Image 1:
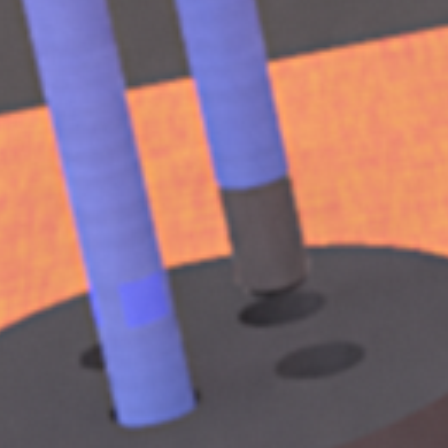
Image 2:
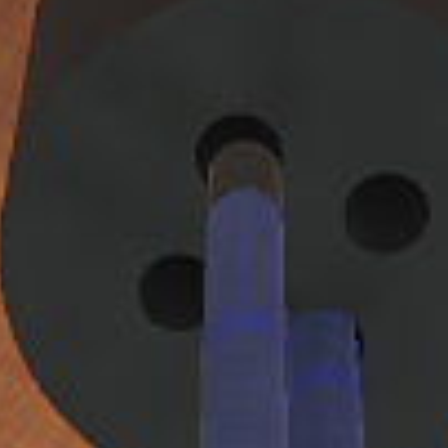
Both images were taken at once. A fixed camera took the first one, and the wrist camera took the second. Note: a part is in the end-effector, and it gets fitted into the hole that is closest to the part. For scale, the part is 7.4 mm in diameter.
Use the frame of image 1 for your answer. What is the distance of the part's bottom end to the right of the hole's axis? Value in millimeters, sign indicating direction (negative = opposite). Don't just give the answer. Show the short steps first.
Leading end at (276, 285), hole at (281, 308)
Gap along the axis ≈ 2.7 mm
Pushed straight in, it lands at (281, 311)
Its miss has a component of 0.5 px to the left
Scale that way ≈ 10.12 px/mm
Offset = 0.5 / 10.12 = 0.0 mm
So: 0.0

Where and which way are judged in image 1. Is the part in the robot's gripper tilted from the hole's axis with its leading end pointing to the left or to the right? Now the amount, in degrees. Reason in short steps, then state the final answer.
Leading end at (276, 285)
20 mm back along its center line: (235, 96)
If it were straight, that would be at (235, 96)
The difference has a component of 0.0 px to the right
At about 10.28 px/mm, that's 0.0 / 10.28 = 0.0 mm
Its rear end leans asin(0.0 / 20) = 0° that way
So: 0°

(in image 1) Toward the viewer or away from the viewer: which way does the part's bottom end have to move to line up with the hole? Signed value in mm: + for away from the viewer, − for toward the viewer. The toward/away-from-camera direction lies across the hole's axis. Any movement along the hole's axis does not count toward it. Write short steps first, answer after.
Image 1: leading end at (276, 285), hole at (281, 308)
Image 2: leading end at (244, 171), hole at (239, 156)
Let g be the gap along the axis, d the offset away from image 1's camera, and s the offset to the right in image 1
s ≈ -0.1 mm
In image 1 it looks 2.3 mm out along the axis: 0.94 g + 0.35 d = 2.3
In image 2 it looks 0.5 mm across the axis (right is positive): -0.85 d + 0.52 s = 0.5
Solving: g = 2.7 mm, d = -0.6 mm
So: 0.6
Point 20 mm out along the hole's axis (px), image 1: (241, 120)
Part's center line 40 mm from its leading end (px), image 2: (244, 373)
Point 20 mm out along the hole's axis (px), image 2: (239, 248)
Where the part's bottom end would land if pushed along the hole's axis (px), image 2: (244, 159)
